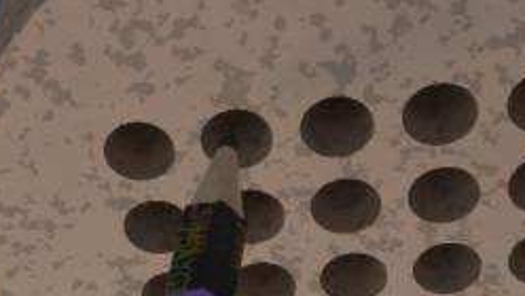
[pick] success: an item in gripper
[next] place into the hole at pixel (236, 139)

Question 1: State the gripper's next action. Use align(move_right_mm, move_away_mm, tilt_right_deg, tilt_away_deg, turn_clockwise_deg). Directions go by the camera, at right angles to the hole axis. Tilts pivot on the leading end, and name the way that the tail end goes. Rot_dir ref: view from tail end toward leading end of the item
align(0.9, 6.3, 5, -2, 0)
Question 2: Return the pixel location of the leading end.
(231, 132)
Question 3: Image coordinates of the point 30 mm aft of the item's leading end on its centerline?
(203, 275)
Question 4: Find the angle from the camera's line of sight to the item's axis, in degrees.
38°
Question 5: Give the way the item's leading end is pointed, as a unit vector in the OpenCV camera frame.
[0.17, -0.74, 0.65]
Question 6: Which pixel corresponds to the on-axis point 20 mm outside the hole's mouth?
(234, 224)
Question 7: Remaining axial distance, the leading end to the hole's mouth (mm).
7.0 mm
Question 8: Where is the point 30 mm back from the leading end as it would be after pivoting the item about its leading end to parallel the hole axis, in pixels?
(225, 270)
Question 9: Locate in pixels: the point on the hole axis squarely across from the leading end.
(235, 168)
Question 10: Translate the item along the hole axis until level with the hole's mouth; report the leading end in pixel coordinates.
(232, 104)
